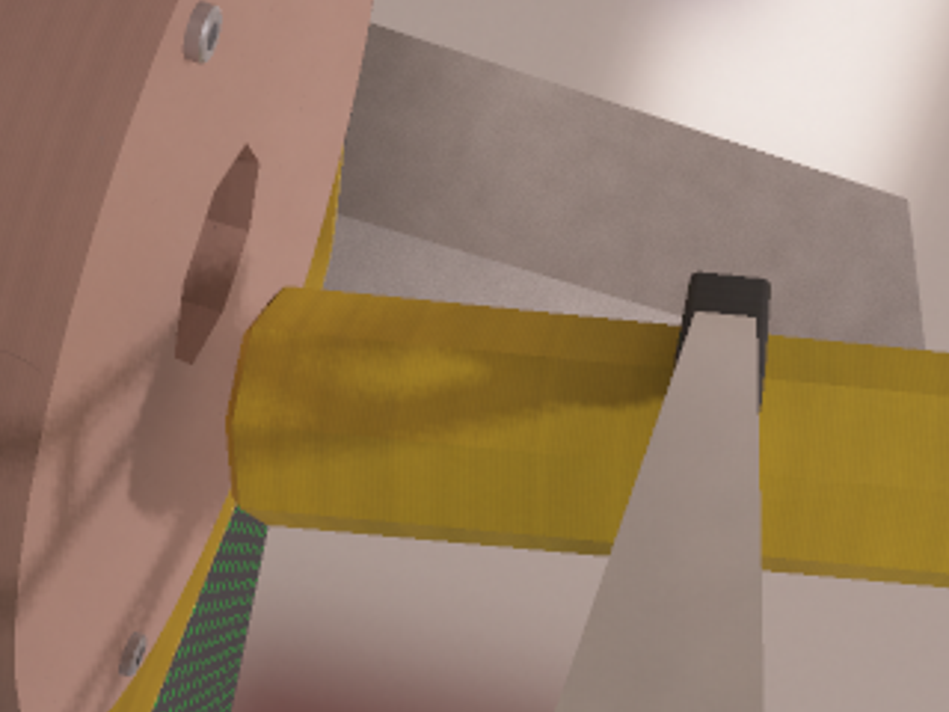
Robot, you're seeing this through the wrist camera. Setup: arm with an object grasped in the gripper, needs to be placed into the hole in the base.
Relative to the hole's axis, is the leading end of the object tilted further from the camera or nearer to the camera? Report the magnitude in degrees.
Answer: 10° further
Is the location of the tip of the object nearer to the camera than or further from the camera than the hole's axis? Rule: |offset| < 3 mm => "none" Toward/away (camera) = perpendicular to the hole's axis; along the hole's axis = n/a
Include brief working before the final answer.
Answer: Leading end at (265, 405), hole at (218, 256)
Gap along the axis ≈ 11.0 mm
Pushed straight in, it lands at (164, 378)
Its miss has a component of 13.8 px nearer to the camera
Scale that way ≈ 1.87 px/mm
Offset = 13.8 / 1.87 = 7.4 mm
So: Nearer
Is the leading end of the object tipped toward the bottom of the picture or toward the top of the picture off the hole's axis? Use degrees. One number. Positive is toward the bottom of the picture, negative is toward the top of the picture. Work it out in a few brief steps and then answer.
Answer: Leading end at (265, 405)
50 mm back along its center line: (708, 448)
If it were straight, that would be at (690, 520)
The difference has a component of 75.6 px toward the top of the picture
At about 8.6 px/mm, that's 75.6 / 8.6 = 8.8 mm
Its rear end leans asin(8.8 / 50) = 10° that way, so its leading end points toward the bottom of the picture
So: 10
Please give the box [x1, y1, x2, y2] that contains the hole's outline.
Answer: [175, 145, 257, 364]
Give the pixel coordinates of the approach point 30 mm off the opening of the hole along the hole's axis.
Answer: (472, 329)
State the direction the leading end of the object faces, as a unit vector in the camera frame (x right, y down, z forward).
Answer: [-0.99, -0.10, -0.05]
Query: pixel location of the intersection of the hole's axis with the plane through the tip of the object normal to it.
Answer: (313, 283)
